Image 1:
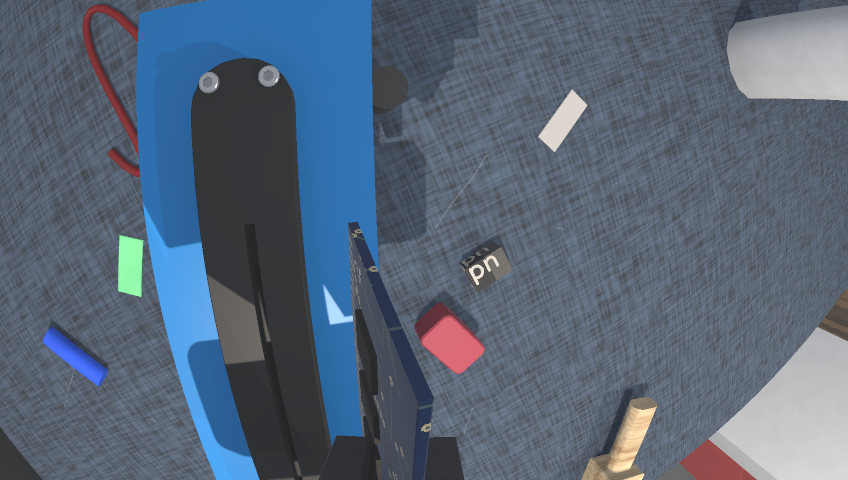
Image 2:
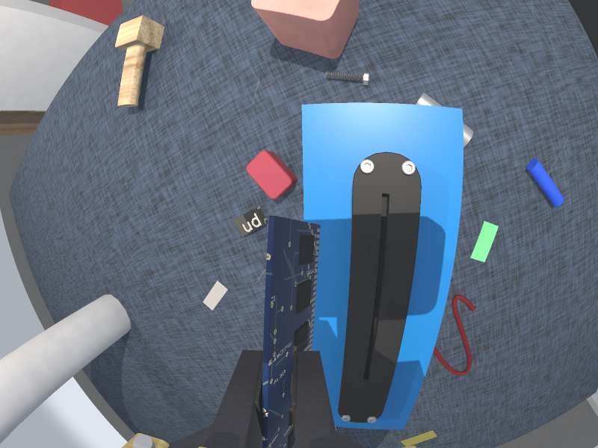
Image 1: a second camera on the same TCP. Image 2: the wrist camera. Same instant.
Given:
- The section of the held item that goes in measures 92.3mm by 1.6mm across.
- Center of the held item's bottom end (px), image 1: [362, 401]
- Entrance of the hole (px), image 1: [274, 384]
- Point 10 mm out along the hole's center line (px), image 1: [270, 403]
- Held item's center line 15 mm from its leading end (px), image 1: [378, 454]
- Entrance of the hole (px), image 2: [377, 304]
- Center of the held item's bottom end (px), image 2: [309, 348]
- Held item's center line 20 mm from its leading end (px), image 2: [290, 371]
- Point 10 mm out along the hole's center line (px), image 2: [378, 317]
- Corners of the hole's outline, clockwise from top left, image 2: [381, 196], [389, 196], [369, 378], [363, 378]
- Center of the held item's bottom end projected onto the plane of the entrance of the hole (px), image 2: [319, 316]
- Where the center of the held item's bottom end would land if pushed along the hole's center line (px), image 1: [356, 354]

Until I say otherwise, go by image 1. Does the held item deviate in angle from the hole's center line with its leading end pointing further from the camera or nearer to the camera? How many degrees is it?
14.5° nearer

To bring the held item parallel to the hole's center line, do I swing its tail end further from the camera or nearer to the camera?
Nearer

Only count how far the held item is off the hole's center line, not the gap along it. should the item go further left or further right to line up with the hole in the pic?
further left

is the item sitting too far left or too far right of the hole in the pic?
too far right

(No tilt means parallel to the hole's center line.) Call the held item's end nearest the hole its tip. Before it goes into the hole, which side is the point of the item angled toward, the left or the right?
It's angled toward the left.

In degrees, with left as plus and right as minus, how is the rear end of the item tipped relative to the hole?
-9.9°

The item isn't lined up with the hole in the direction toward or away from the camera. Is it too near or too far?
Too near

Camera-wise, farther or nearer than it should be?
Nearer
